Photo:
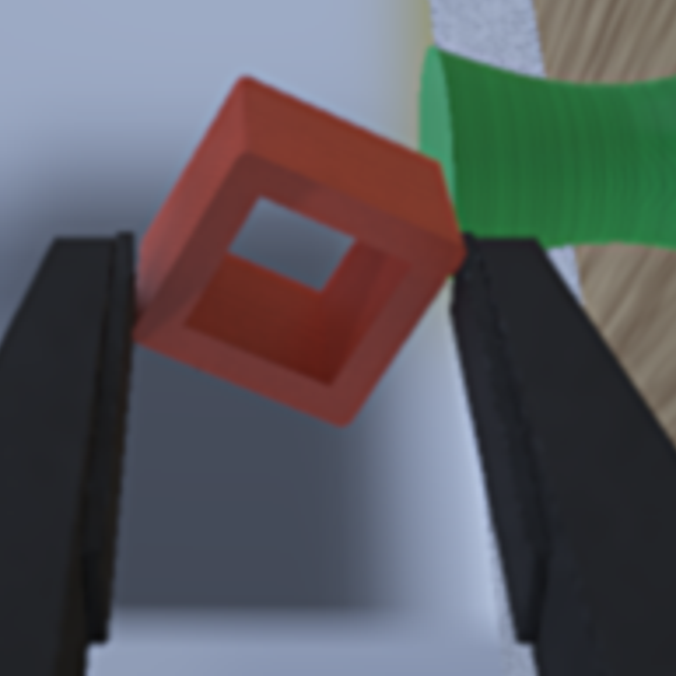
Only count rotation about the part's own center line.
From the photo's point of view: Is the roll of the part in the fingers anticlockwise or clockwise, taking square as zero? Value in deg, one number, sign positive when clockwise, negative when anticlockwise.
27
